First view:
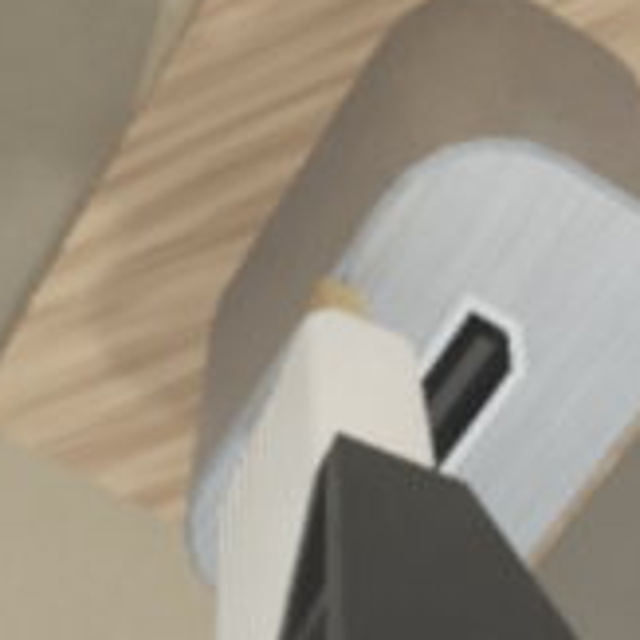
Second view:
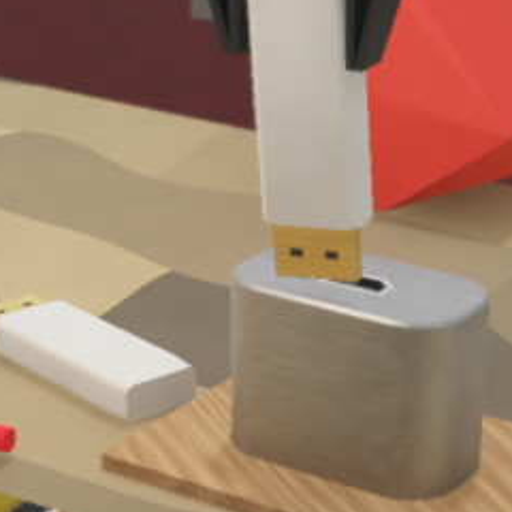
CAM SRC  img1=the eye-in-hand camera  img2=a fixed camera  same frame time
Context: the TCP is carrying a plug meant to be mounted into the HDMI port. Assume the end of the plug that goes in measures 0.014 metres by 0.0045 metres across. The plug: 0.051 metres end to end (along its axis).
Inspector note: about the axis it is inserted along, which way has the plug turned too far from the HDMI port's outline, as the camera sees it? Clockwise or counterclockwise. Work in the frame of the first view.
counterclockwise
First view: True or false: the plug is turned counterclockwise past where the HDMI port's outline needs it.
True
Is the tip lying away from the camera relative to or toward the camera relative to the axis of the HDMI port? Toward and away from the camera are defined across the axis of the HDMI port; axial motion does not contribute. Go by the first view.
toward
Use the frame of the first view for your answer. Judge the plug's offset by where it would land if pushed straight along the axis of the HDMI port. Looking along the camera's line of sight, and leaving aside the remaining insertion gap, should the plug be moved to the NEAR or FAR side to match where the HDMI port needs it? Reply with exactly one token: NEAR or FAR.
FAR
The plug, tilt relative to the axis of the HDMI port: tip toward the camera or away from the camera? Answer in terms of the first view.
away
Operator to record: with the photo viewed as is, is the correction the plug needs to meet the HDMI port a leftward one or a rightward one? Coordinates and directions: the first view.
Rightward
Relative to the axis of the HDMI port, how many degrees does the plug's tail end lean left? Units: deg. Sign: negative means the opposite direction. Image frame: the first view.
-3
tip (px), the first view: (312, 377)
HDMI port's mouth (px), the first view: (444, 406)
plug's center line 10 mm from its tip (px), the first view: (316, 441)
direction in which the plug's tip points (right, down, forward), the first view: [-0.05, -0.54, 0.84]
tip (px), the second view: (321, 275)
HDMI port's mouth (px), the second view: (348, 279)
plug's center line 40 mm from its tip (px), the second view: (306, 24)
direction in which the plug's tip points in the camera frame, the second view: [0.05, 0.93, 0.35]
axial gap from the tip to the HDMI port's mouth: 4.0 mm
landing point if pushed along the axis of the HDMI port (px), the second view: (320, 299)
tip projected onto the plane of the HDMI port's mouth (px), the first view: (313, 349)
